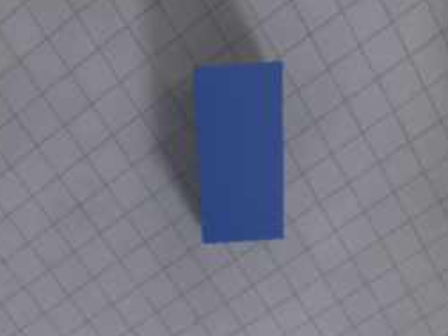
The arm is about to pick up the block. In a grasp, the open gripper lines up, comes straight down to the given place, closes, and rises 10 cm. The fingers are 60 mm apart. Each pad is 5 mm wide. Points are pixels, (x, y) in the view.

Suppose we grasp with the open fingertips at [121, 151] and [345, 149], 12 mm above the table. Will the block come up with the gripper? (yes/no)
yes
